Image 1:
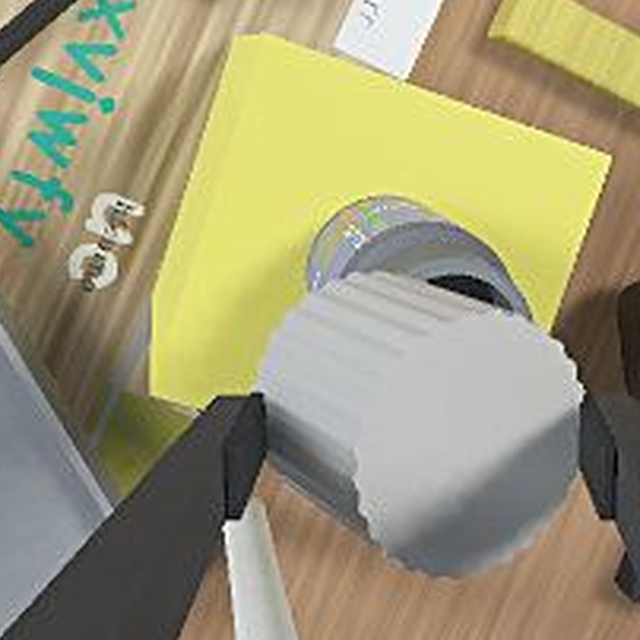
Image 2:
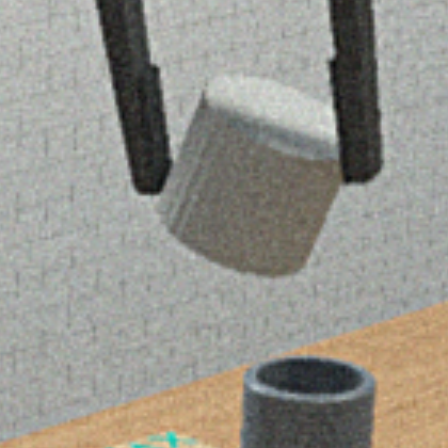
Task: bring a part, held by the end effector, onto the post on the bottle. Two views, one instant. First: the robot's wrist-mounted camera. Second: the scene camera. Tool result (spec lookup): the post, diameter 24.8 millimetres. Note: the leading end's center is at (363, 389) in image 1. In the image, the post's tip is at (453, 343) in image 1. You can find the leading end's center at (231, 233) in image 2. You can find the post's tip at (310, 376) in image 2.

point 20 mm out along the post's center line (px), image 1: (486, 377)
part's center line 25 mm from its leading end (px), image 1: (475, 447)
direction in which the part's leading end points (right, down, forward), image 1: [-0.52, -0.20, 0.83]
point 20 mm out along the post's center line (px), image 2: (315, 274)
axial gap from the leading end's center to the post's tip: 25.3 mm
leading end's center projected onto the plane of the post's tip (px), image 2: (226, 361)
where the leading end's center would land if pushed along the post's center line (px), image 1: (336, 344)

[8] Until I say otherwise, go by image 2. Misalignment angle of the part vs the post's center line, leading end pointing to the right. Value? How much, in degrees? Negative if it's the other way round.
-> -19

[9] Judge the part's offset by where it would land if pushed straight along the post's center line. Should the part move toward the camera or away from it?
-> toward

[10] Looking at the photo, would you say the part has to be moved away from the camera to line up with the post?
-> No

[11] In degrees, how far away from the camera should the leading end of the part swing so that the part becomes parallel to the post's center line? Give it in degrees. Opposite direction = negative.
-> -8

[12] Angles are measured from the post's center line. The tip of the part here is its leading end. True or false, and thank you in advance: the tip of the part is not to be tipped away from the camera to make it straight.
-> True
